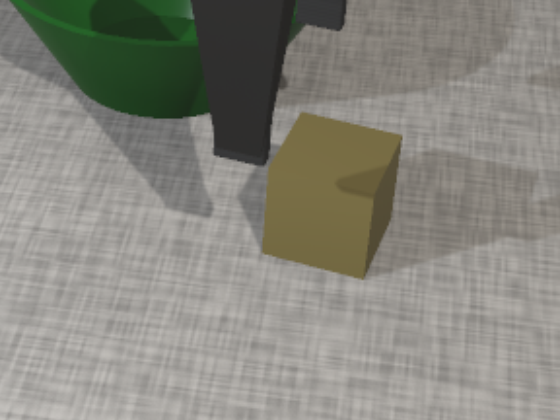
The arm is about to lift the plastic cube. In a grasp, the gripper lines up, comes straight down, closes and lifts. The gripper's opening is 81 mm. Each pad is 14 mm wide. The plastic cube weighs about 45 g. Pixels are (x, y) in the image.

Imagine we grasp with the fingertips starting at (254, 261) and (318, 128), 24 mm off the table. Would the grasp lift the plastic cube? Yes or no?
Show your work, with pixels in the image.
Way in: clear.
The fingers overlap it by 13 mm from their tips.
Width at the pads: 37 mm
Once gripped, the pads press on it head-on.
Weight: about 45 g
Center of mass: (332, 194), 15 mm horizontally from the middle of where it's gripped
The pads can hold that.
Answer: Yes
